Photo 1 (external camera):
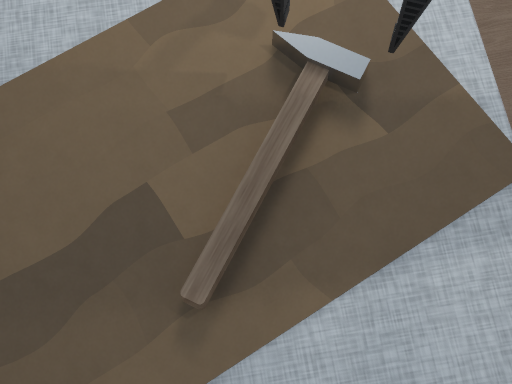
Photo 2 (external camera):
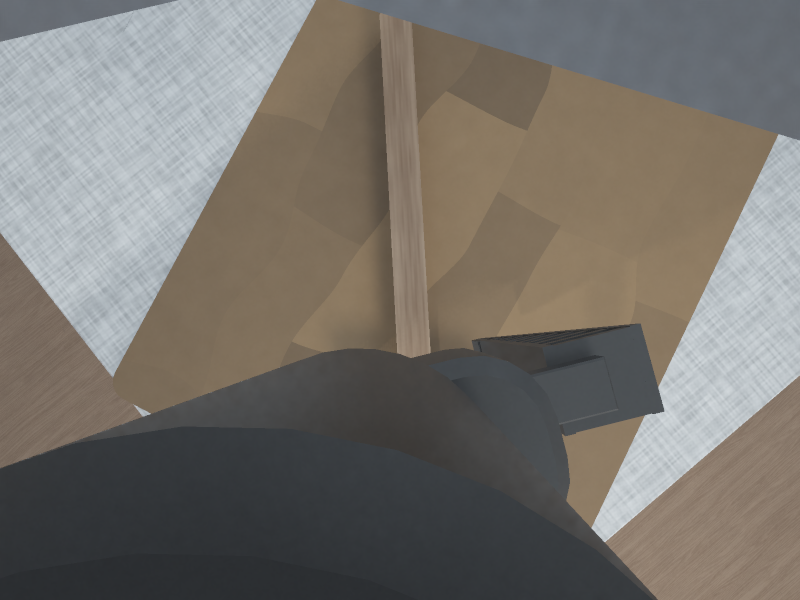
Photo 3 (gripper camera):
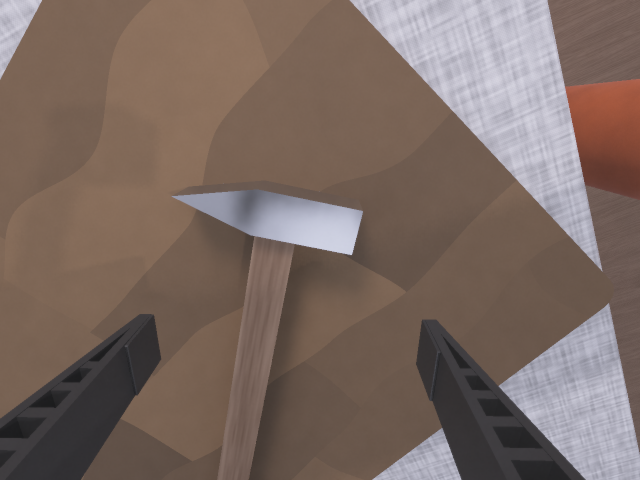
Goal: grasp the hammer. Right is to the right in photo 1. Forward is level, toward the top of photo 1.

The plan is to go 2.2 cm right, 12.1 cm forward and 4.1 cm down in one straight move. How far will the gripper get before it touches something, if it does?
All the way
